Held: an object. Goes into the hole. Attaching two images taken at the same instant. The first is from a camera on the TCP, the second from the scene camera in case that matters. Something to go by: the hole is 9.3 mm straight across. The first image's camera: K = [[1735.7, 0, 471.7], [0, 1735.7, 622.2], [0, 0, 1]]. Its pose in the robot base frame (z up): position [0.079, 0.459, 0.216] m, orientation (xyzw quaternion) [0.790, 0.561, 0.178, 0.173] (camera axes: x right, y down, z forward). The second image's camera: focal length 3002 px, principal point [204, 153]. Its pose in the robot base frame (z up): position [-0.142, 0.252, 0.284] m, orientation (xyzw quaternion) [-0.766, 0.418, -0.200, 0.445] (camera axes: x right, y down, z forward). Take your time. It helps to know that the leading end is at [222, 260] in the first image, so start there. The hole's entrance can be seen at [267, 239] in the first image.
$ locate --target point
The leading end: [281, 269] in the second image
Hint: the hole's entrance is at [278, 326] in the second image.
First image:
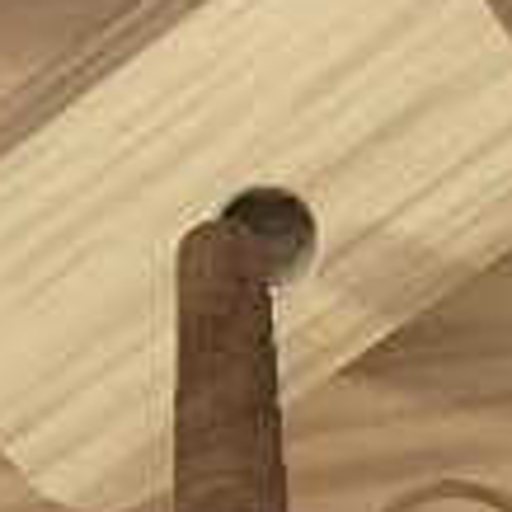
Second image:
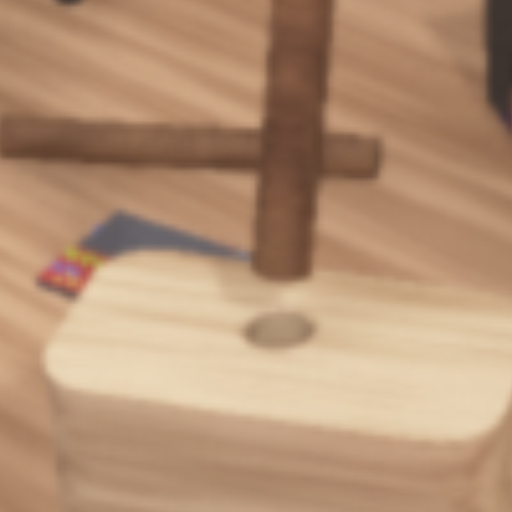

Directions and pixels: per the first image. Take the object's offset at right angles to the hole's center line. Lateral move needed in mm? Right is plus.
3.7 mm
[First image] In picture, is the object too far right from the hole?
No
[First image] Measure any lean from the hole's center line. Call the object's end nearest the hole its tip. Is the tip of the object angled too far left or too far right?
Too far left
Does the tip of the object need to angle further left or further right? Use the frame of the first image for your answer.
Further right
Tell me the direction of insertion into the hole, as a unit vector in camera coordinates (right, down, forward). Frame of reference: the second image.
[0.07, 0.85, 0.52]
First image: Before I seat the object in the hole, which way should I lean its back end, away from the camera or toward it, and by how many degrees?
Toward the camera, by 11 degrees.
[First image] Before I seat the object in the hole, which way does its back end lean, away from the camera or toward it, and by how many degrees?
Away from the camera, by 11 degrees.
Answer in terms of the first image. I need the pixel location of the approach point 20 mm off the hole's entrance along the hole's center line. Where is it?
[263, 308]
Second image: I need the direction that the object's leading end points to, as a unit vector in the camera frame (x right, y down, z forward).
[-0.06, 0.92, 0.39]
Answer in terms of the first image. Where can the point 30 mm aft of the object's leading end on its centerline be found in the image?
[229, 458]
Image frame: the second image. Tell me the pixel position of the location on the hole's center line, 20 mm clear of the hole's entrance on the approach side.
[269, 197]
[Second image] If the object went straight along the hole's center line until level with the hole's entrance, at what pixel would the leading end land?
[286, 343]
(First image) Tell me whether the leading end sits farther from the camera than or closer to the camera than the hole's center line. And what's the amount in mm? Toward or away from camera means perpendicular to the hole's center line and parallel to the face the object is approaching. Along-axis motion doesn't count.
Closer, 0.9 mm
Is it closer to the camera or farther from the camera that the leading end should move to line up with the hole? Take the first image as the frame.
Farther
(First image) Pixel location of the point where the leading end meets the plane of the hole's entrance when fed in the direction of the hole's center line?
[227, 224]
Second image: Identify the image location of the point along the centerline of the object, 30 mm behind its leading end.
[299, 50]
